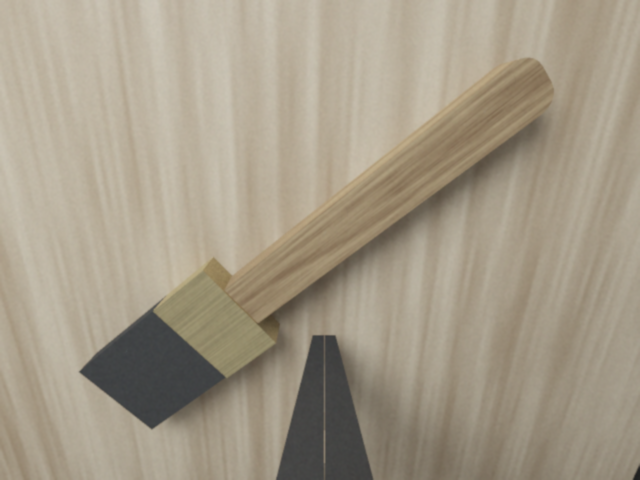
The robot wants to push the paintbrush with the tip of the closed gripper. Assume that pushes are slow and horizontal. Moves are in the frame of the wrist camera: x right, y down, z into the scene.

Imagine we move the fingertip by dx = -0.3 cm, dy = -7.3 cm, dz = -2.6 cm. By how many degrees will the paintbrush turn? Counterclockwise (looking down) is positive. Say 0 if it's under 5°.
23

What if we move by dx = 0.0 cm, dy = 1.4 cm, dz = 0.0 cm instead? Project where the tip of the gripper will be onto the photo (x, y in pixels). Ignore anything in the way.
[324, 385]
